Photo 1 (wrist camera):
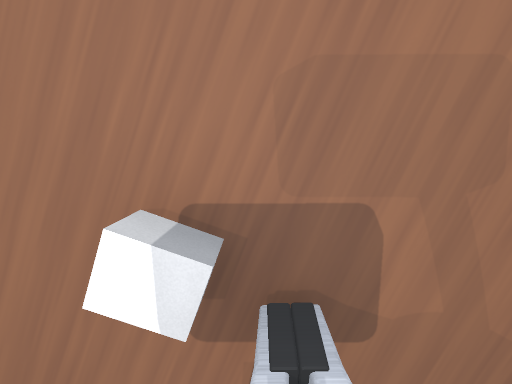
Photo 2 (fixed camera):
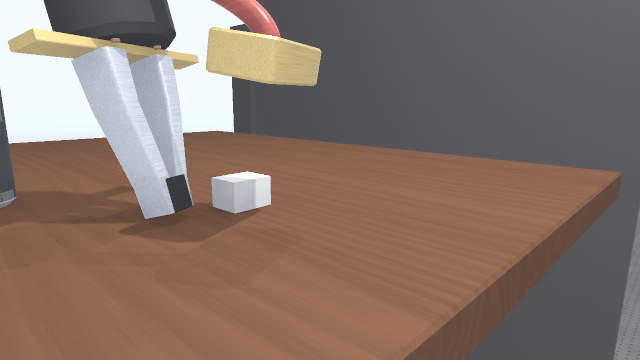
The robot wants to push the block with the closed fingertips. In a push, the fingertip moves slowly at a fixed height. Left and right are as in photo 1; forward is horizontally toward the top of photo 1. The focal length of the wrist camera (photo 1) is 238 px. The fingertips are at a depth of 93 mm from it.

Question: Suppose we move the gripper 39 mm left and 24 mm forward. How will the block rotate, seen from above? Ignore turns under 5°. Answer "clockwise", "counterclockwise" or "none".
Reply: none
